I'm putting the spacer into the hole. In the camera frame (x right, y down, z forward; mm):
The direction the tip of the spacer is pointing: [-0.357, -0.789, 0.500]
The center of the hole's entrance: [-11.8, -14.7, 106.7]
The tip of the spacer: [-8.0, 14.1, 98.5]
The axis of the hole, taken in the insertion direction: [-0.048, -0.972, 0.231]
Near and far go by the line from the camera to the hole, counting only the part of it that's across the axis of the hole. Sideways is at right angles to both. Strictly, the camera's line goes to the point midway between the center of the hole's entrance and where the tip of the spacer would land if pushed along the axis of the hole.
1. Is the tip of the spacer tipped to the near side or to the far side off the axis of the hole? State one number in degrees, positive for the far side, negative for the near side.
20
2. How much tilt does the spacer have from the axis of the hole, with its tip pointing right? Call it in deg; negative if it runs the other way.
-17
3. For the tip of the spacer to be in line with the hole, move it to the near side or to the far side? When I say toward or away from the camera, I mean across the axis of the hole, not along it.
far side
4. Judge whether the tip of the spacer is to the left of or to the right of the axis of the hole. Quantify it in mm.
right, 2.2 mm
